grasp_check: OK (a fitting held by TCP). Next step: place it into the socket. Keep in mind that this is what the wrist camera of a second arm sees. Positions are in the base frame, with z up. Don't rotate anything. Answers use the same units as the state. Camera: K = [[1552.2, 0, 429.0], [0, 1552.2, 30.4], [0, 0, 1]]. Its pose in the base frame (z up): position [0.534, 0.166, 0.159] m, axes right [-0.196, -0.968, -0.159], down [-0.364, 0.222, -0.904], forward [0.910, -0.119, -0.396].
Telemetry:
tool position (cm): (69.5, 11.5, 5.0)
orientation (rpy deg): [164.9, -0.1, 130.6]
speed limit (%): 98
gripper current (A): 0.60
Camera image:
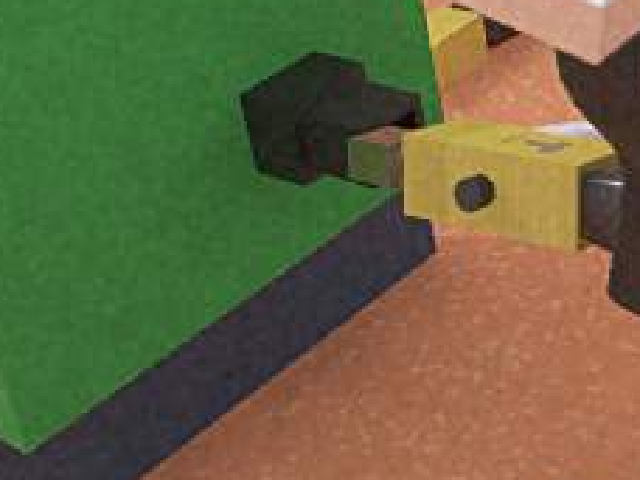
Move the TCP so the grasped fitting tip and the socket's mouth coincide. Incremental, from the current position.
(0.5, -0.5, -0.2)
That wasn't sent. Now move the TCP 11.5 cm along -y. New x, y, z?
(69.5, 0.0, 5.0)
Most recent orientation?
[164.9, -0.1, 130.6]
